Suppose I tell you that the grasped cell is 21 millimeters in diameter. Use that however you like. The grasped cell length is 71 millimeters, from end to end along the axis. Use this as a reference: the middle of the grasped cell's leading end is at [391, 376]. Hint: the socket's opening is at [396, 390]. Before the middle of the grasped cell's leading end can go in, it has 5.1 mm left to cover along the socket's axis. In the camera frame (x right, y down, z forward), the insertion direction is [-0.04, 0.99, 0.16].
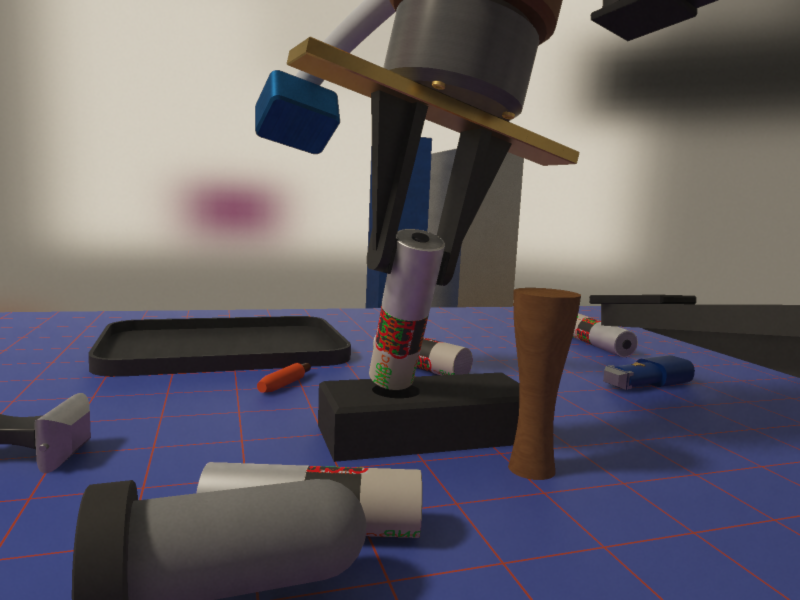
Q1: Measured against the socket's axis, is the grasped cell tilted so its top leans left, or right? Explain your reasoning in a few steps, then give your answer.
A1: Tip at [391, 376]
50 mm back along its center line: [411, 282]
If it were straight, that would be at [395, 269]
The difference has a component of 15.4 px right
At about 2.29 px/mm, that's 15.4 / 2.29 = 6.7 mm
Its top leans asin(6.7 / 50) = 8° that way, so its tip points left
Final answer: right

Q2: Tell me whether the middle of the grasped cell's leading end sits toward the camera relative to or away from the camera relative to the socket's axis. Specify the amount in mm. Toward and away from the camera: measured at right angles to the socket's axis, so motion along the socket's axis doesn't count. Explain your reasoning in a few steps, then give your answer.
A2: Tip at [391, 376], socket at [396, 390]
Gap along the axis ≈ 5.1 mm
Pushed straight in, it lands at [390, 386]
Its miss has a component of 3.4 px away from the camera
Scale that way ≈ 0.68 px/mm
Offset = 3.4 / 0.68 = 5.0 mm
Final answer: 5.0 mm away

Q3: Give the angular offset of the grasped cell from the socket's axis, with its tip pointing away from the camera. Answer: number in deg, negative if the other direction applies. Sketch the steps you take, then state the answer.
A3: If it were straight, the grasped cell would be seen about 73° from end-on
It's seen about 54° from end-on
Its top leans 73 - 54 = 19° toward the camera, so its tip points away from the camera
Final answer: 19

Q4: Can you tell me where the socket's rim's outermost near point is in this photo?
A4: [396, 398]

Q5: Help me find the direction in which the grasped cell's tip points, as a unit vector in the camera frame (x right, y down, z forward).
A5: [-0.17, 0.86, 0.48]

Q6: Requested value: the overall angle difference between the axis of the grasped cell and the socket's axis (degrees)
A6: 21
